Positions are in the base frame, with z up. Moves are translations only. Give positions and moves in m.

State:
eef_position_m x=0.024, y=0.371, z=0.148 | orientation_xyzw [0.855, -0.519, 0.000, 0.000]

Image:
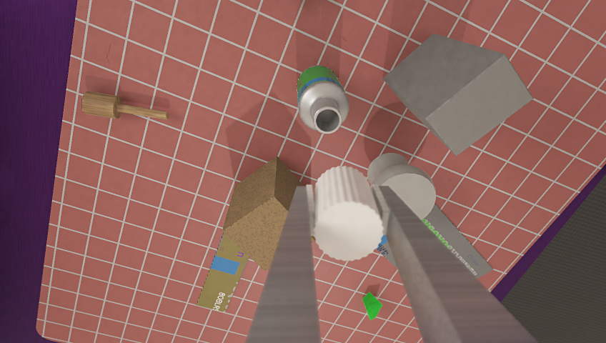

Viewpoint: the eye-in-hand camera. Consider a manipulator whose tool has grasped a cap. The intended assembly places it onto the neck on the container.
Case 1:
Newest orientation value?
[0.855, -0.519, 0.000, 0.000]
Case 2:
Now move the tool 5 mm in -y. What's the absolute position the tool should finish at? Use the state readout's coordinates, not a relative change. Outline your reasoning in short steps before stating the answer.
Now at x=0.024, y=0.371, z=0.148
Move by x=0.000, y=-0.005, z=0.000
x: 0.024 + 0.000 = 0.024
y: 0.371 - 0.005 = 0.366
z: 0.148 + 0.000 = 0.148
Answer: x=0.024, y=0.366, z=0.148
